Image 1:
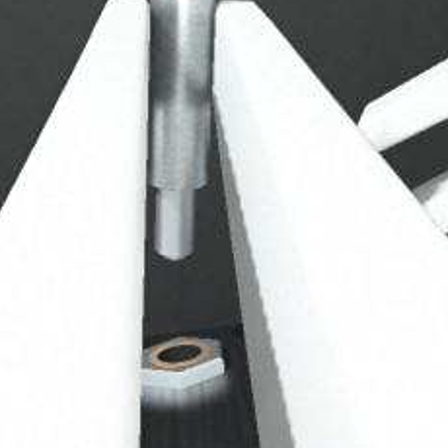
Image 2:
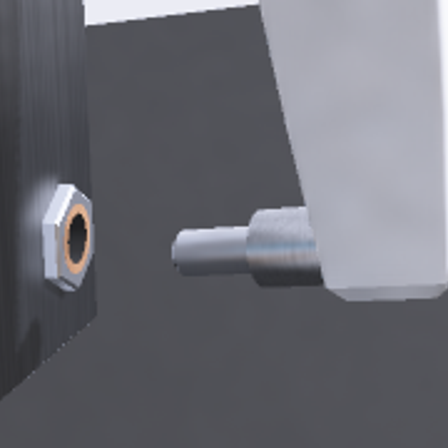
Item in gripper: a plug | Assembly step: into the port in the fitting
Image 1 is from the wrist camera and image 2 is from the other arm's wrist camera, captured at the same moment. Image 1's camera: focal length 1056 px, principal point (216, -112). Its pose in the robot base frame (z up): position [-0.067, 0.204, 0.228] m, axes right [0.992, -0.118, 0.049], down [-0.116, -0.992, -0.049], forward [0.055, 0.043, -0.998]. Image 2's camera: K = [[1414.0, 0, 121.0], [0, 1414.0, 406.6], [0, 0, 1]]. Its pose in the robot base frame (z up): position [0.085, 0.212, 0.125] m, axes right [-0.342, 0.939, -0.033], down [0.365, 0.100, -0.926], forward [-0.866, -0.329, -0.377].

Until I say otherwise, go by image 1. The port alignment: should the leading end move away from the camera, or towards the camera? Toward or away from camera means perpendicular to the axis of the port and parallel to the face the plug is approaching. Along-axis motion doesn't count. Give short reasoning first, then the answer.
Image 1: leading end at (173, 253), port at (179, 353)
Image 2: leading end at (179, 254), port at (77, 238)
Let g be the gap along the axis, d the offset away from image 1's camera, and s the offset to the right in image 1
s ≈ 0.8 mm
In image 1 it looks 12.8 mm out along the axis: 0.93 g + 0.36 d = 12.8
In image 2 it looks 1.0 mm across the axis (down is positive): 0.95 d + 0.31 s = 1.0
Solving: g = 13.5 mm, d = 0.8 mm
Answer: Towards
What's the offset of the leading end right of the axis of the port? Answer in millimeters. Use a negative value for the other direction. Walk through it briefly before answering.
Leading end at (173, 253), port at (179, 353)
Gap along the axis ≈ 13.4 mm
Pushed straight in, it lands at (185, 350)
Its miss has a component of 5.8 px right
Scale that way ≈ 7.24 px/mm
Offset = 5.8 / 7.24 = 0.8 mm
Answer: 0.8
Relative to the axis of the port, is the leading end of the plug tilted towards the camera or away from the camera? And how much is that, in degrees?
Away, 10°
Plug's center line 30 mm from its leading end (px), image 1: (181, 43)
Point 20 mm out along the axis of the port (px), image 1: (162, 208)
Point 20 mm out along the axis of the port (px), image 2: (234, 249)
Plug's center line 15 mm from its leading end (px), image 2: (295, 247)
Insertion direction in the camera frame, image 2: [-0.94, -0.10, 0.33]
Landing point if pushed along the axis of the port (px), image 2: (74, 246)
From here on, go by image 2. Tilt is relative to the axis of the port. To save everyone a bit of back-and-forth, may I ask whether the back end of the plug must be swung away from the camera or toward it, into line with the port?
Away
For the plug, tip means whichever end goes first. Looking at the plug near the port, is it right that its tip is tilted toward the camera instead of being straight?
No
